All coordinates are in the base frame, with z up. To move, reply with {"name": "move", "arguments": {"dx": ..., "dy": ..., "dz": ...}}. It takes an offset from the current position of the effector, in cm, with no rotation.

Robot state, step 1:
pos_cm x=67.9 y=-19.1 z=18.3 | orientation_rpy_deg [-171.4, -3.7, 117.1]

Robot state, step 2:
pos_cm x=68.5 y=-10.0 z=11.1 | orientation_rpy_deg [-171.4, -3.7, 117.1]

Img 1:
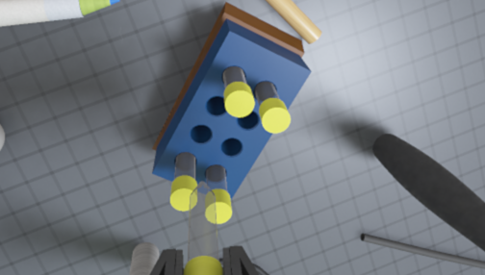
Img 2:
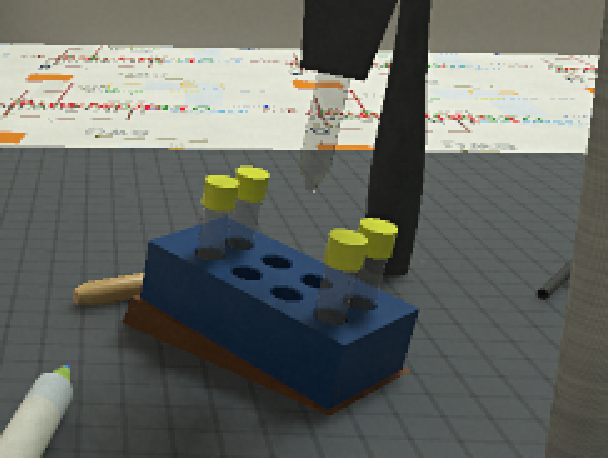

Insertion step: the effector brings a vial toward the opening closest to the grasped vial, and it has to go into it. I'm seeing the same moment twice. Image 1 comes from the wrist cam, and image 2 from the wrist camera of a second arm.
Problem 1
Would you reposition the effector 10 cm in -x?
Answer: {"name": "move", "arguments": {"dx": -10.0, "dy": 0.0, "dz": 0.0}}
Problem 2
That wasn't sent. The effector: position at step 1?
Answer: x=67.9 y=-19.1 z=18.3
